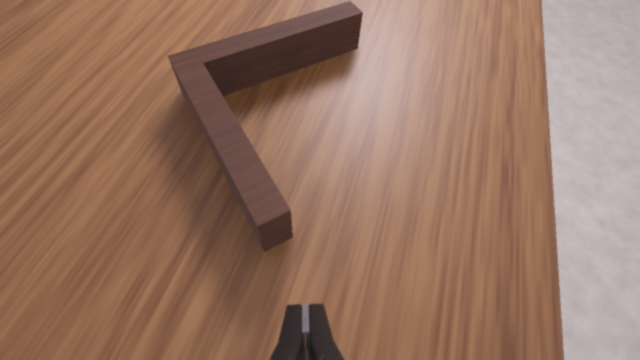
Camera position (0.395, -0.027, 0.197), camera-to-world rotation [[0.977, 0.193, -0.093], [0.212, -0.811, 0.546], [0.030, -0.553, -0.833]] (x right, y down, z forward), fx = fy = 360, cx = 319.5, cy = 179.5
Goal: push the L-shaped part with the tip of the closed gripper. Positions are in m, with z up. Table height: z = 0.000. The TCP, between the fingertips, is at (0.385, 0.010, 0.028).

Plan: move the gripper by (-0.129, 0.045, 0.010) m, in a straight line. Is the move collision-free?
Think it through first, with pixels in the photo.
Path of the gripper's tip: (305, 317) to (89, 170)
Height above the table: 0.028 m to 0.038 m
Nothing is in the way.
Answer: Yes.
